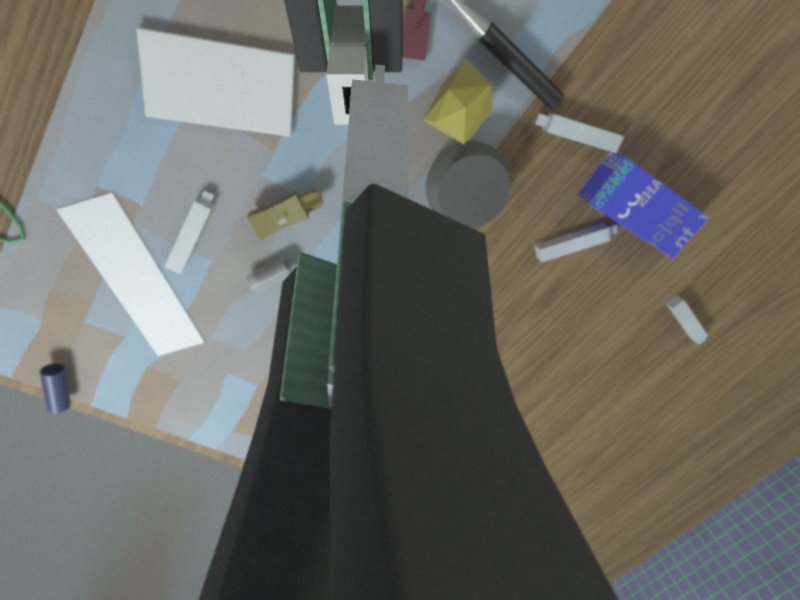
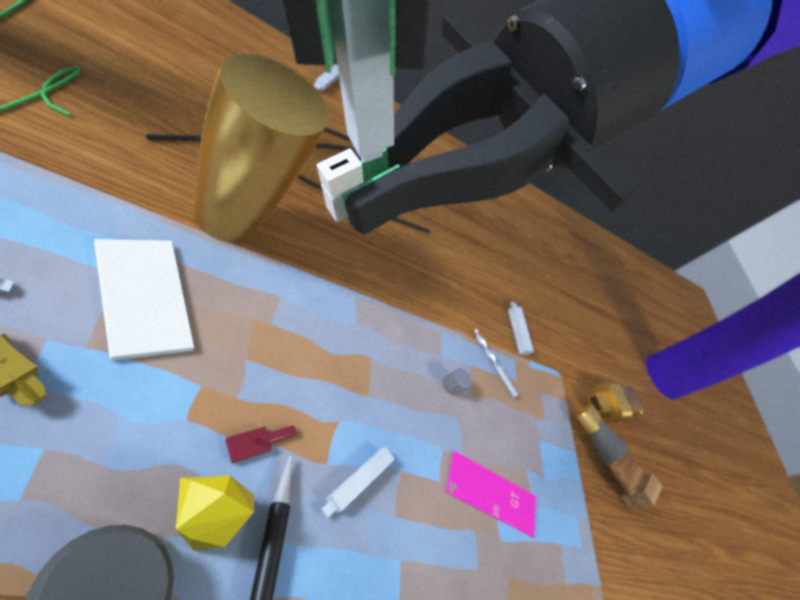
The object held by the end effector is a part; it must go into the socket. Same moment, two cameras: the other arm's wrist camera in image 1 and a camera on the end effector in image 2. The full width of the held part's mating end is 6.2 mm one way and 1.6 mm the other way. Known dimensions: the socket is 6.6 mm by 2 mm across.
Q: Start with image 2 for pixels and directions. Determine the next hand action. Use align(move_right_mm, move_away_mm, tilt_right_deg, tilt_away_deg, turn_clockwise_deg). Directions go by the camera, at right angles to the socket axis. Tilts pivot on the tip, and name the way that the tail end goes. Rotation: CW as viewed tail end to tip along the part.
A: align(-10.2, 2.6, 1, 0, -7)
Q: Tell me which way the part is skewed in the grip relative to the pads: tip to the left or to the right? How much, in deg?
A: Right, 0.9°
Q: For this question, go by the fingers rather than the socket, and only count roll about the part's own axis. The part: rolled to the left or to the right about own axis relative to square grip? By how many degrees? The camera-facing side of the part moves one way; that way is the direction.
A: Right, 27.0°
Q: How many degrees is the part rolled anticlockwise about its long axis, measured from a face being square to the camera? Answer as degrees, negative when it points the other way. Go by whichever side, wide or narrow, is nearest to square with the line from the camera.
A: 19.9
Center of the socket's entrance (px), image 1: (348, 100)
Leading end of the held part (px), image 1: (378, 79)
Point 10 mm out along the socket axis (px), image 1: (345, 136)
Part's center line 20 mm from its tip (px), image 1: (375, 162)
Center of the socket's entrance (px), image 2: (339, 164)
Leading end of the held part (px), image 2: (372, 157)
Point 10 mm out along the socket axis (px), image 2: (335, 141)
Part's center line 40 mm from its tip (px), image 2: (362, 32)
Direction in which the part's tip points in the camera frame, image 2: [0.00, 0.40, 0.92]
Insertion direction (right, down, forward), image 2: [-0.01, 0.40, 0.92]
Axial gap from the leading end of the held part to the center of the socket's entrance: 5 mm
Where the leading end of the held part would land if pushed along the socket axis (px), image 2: (372, 167)
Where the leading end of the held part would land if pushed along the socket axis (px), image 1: (379, 63)
